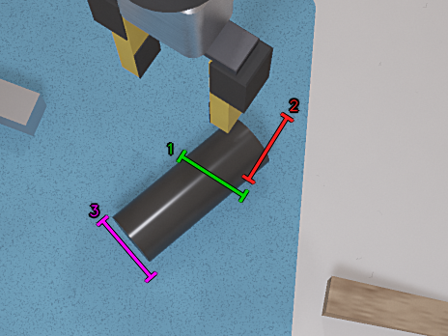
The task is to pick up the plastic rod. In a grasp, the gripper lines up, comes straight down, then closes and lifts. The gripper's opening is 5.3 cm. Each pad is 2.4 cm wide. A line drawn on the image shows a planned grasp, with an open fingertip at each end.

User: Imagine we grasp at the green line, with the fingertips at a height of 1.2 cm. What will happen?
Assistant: It's held firmly, and lifts cleanly.
